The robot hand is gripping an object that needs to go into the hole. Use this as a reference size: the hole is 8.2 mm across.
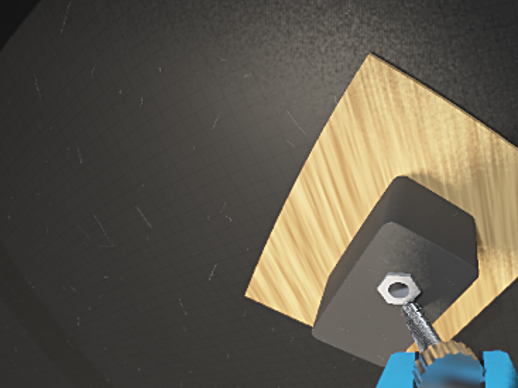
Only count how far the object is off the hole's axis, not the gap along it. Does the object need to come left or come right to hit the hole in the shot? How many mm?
Left, 5.4 mm
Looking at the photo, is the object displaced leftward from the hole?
No
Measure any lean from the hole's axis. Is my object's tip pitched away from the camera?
Yes.
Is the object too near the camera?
No
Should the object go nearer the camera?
Yes
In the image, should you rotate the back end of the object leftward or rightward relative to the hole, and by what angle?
Leftward, 14°
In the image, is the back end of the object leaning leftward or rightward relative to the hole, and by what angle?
Rightward, 14°
